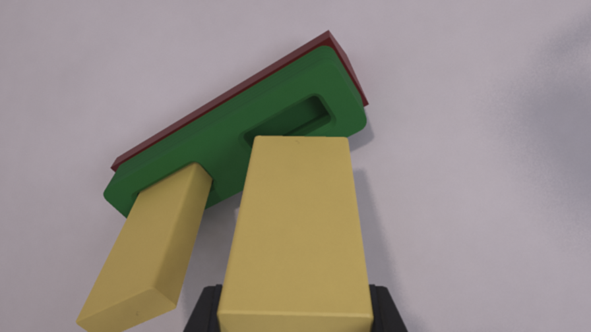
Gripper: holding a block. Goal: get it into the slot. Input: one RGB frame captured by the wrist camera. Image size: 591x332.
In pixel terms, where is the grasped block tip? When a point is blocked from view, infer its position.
x=301, y=150

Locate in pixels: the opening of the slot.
x=286, y=130

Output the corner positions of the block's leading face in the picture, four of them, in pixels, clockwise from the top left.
x=255, y=136, x=346, y=137, x=344, y=163, x=257, y=161

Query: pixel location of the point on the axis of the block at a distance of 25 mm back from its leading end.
x=299, y=190

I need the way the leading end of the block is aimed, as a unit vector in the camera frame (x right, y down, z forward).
[0.03, -0.56, 0.83]

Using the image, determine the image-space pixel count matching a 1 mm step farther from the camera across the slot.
2.1

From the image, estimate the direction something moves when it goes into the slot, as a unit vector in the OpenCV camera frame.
[0.01, -0.57, 0.82]

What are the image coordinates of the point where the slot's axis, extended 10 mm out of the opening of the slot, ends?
x=285, y=143

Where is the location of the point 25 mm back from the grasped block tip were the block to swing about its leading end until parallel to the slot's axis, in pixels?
x=301, y=191

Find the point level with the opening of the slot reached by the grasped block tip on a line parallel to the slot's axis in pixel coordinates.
x=301, y=129

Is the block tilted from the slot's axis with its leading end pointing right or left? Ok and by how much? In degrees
1° right

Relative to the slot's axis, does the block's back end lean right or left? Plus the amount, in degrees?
1° left

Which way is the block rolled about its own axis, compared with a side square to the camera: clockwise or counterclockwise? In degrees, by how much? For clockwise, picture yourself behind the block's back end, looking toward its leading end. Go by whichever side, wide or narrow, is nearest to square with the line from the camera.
1° counterclockwise

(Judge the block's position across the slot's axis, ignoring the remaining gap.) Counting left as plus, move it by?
5.9 mm

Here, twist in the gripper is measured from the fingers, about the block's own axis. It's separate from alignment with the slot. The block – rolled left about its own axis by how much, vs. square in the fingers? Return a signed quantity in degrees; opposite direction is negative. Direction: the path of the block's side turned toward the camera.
0

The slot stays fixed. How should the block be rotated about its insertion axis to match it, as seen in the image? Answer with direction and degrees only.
counterclockwise 32 degrees
